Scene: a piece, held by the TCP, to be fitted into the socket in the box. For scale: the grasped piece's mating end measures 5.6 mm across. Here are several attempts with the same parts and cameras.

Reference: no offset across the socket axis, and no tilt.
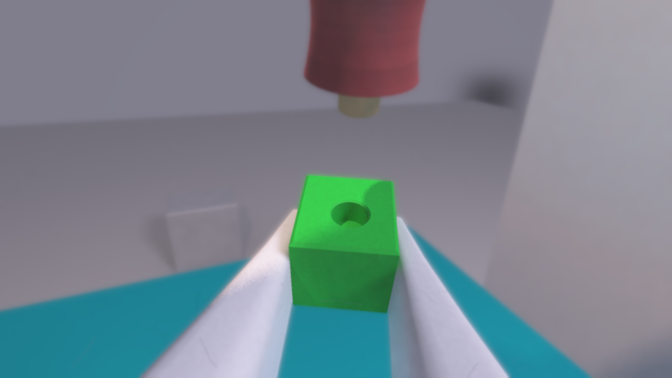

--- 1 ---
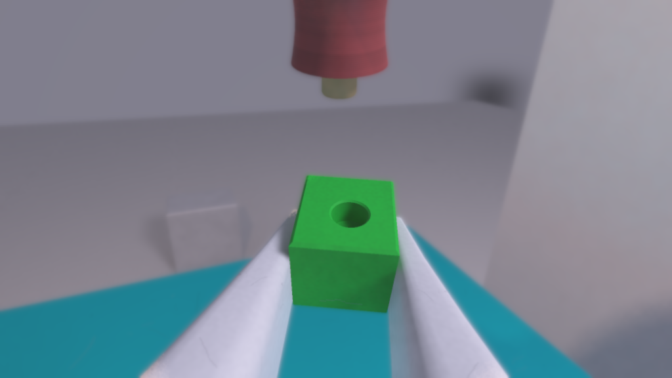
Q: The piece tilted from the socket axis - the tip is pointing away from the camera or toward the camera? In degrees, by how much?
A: Toward, 1°
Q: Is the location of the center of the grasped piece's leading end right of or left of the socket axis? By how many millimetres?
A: Left, 2.9 mm
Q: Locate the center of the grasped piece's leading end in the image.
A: (339, 92)
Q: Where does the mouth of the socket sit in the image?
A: (349, 213)
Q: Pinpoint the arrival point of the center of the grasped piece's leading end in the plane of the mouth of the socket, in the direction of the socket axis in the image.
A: (335, 180)
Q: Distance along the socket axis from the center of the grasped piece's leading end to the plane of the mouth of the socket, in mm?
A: 17.3 mm
